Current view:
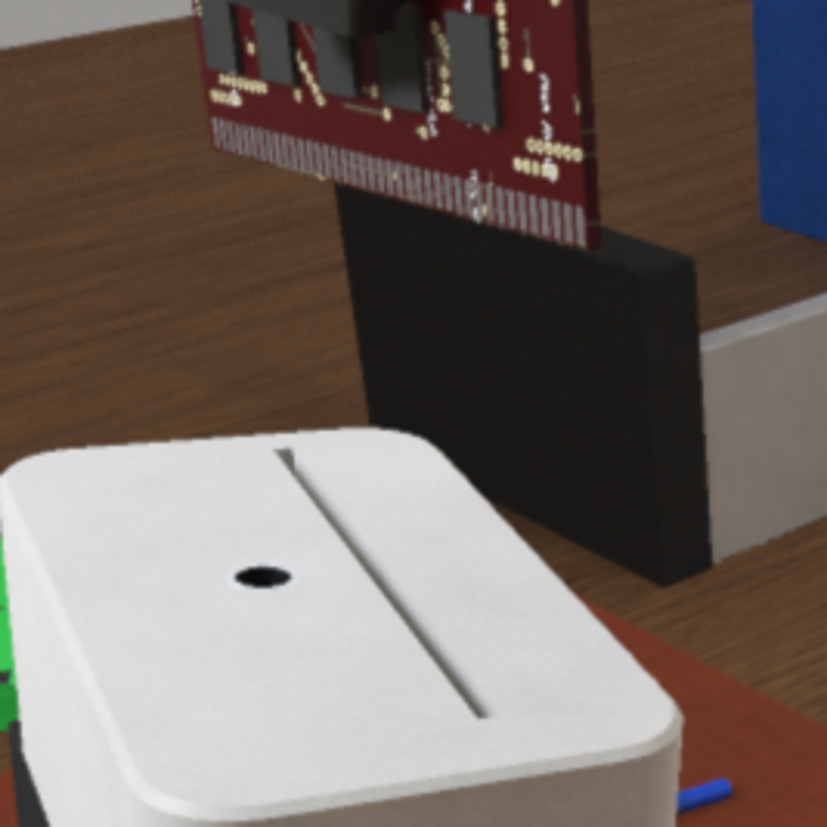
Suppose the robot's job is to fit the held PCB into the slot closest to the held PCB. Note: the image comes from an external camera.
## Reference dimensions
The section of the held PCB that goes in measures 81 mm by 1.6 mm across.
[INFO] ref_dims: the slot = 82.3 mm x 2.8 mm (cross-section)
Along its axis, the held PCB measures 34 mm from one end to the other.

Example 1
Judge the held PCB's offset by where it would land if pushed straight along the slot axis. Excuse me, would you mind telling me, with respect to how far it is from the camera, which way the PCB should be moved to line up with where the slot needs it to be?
Farther from the camera

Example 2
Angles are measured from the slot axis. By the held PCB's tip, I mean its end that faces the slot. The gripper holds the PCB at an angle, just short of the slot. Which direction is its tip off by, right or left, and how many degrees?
Right, 5 degrees

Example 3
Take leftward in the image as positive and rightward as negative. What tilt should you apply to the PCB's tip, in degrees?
5°

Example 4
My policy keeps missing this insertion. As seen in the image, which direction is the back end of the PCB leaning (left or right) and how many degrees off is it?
Left, 5 degrees

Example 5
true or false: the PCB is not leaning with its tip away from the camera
true

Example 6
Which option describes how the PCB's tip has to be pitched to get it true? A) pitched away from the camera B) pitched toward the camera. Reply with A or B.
A

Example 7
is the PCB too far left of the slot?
no

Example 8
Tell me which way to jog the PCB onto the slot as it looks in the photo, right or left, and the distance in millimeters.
Left, 1.3 millimeters

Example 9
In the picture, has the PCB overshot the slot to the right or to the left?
It has overshot to the right.
